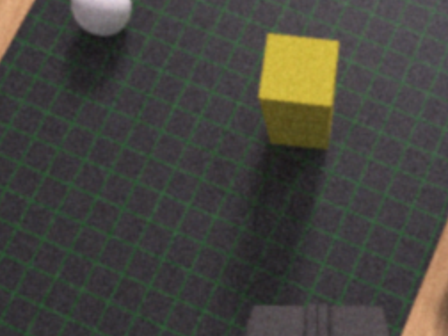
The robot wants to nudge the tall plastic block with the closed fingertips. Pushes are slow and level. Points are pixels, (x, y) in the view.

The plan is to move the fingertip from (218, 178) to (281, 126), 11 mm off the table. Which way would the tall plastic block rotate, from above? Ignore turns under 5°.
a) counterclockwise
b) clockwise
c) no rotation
c
